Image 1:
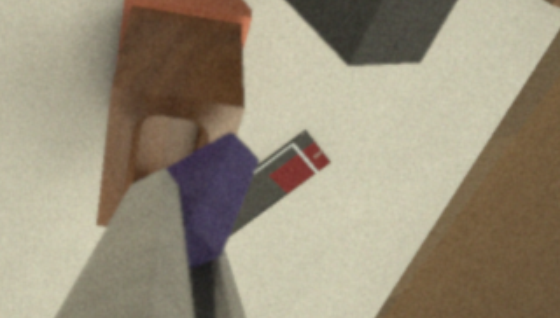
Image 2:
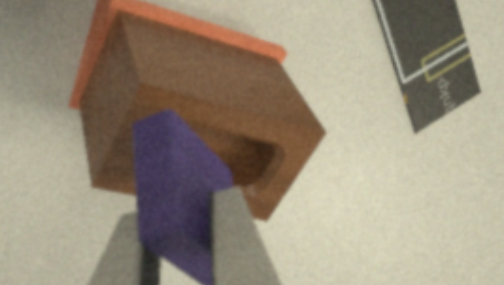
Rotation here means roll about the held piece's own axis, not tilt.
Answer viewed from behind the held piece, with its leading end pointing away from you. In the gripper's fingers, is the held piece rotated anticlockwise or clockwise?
anticlockwise
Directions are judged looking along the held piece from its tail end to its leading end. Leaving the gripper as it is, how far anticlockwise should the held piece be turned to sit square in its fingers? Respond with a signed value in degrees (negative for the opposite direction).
-13
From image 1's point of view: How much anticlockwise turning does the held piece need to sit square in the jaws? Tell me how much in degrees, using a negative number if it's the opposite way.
-13
